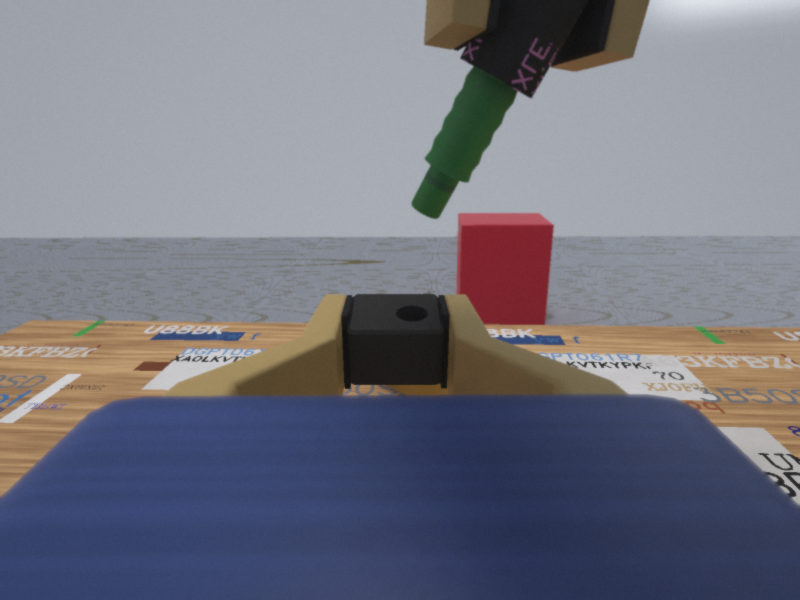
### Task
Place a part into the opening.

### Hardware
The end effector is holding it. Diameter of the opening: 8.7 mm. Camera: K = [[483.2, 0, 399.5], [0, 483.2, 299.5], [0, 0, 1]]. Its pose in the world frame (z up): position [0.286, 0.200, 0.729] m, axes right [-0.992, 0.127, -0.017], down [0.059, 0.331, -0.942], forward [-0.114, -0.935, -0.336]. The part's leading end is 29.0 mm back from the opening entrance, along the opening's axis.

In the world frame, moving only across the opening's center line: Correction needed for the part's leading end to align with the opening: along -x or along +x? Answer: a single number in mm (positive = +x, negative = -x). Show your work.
Move right ≈ -2.8 mm, along [-0.99, 0.17, -0.03]
Move farther from the camera ≈ 0.3 mm, along [-0.17, -0.97, 0.15]
x: -2.8 × -0.99 + 0.3 × -0.17 = 2.7 mm
=> 2.7
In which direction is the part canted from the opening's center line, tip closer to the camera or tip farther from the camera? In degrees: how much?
0 degrees
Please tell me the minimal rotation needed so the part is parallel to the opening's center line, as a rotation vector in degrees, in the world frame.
[5, 25, -4]
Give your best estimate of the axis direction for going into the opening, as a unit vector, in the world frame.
[0.00, -0.15, -0.99]
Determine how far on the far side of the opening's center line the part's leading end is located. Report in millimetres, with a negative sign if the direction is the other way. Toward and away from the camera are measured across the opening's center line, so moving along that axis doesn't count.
-0.3
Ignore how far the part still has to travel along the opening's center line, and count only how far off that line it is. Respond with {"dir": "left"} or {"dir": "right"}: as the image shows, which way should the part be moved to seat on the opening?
{"dir": "left"}
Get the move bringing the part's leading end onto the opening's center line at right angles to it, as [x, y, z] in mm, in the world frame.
[2.7, -0.8, 0.1]
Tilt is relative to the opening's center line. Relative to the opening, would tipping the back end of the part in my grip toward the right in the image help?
No
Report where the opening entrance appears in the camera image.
(411, 313)
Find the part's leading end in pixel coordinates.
(424, 210)
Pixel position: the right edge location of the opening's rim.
(427, 313)
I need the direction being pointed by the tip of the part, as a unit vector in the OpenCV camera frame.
[-0.44, 0.78, 0.45]
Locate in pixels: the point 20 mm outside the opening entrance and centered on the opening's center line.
(413, 244)
